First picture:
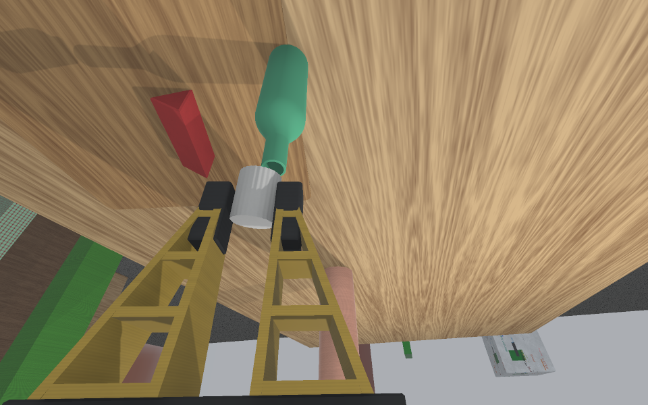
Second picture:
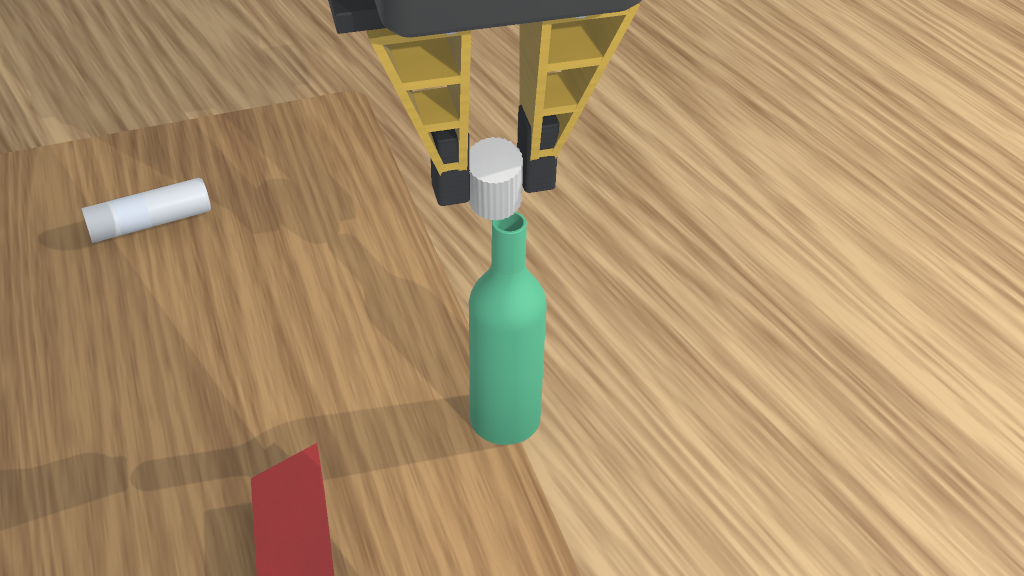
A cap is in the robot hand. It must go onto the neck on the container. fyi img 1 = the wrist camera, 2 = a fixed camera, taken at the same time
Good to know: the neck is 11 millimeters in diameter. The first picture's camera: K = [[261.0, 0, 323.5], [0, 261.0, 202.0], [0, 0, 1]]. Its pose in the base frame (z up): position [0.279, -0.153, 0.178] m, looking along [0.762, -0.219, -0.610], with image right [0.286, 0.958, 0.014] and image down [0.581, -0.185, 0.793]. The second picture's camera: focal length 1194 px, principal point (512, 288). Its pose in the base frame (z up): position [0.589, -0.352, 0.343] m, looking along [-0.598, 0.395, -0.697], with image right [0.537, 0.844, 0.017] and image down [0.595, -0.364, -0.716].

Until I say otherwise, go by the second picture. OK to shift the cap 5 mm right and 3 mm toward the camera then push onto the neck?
Not yet. Swing the cap's rear end 16° away from the camera, pivoting on its leading end. Then make that move, and guide it straight on.
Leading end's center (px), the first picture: (261, 176)
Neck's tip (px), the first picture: (273, 169)
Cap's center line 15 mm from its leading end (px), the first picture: (254, 210)
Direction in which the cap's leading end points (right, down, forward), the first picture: [0.08, -0.92, 0.37]
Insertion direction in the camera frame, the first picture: [-0.01, -0.79, 0.61]
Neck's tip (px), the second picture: (509, 221)
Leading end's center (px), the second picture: (495, 197)
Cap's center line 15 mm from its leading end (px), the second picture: (494, 169)
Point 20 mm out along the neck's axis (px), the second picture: (510, 172)
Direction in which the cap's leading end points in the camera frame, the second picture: [0.00, 0.49, 0.87]
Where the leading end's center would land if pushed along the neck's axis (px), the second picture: (494, 216)
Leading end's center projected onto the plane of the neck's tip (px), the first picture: (263, 162)
